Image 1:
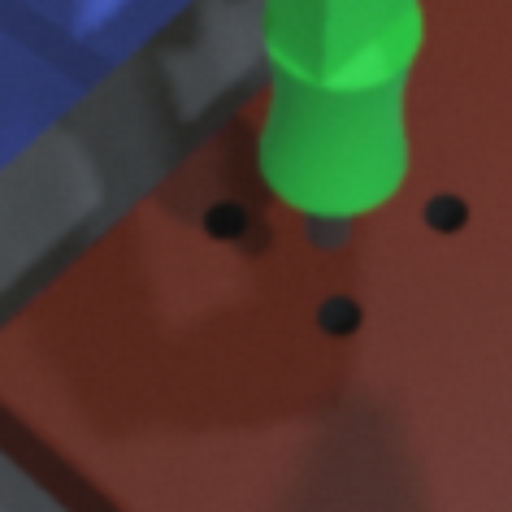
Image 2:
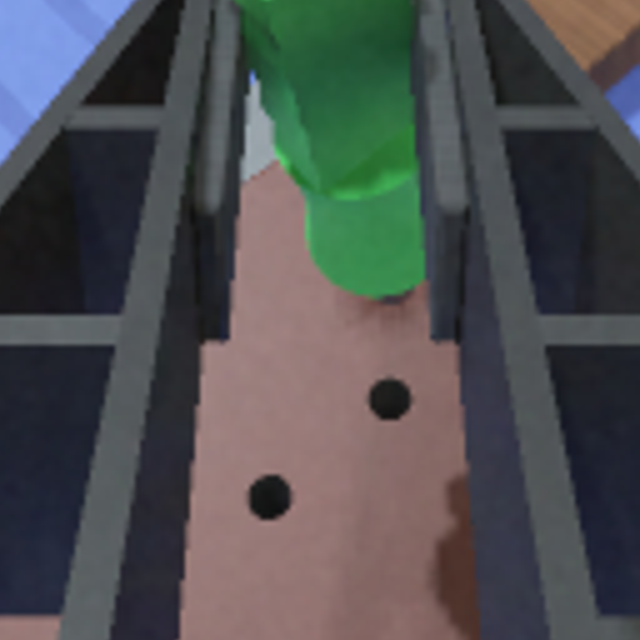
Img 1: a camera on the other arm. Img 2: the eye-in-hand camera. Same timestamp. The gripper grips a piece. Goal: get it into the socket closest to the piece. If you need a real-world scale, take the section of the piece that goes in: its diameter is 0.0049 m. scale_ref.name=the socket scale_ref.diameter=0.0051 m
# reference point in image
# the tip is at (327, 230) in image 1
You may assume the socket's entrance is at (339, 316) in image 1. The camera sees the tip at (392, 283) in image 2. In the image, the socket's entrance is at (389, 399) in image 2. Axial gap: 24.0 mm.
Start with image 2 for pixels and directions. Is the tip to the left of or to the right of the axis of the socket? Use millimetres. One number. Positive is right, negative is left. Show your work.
Tip at (392, 283), socket at (389, 399)
Gap along the axis ≈ 24.0 mm
Pushed straight in, it lands at (398, 381)
Its miss has a component of 9.9 px right
Scale that way ≈ 8.68 px/mm
Offset = 9.9 / 8.68 = 1.1 mm
Answer: 1.1
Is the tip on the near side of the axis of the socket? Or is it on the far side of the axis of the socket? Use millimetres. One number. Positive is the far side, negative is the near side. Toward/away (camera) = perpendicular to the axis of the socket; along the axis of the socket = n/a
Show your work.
Image 2: tip at (392, 283), socket at (389, 399)
Image 1: tip at (327, 230), socket at (339, 316)
Let g be the gap along the axis, d the offset away from image 2's camera, and s the offset to the right in image 2
s ≈ 1.1 mm
In image 2 it looks 11.3 mm out along the axis: 0.39 g + 0.92 d - 0.01 s = 11.3
In image 1 it looks 8.6 mm out along the axis: 0.44 g - 0.89 d - 0.13 s = 8.6
Solving: g = 24.1 mm, d = 2.1 mm
Answer: 2.1
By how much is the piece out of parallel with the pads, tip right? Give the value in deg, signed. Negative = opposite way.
8
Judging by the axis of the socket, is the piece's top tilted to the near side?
yes
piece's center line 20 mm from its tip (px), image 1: (335, 114)
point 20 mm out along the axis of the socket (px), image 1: (336, 230)
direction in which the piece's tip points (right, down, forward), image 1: [-0.06, 0.49, 0.87]
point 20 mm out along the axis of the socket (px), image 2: (383, 319)
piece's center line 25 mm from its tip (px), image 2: (364, 171)
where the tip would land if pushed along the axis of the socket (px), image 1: (332, 334)
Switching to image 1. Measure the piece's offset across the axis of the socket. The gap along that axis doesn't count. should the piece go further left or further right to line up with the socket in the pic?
further right
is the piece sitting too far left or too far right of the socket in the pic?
too far left
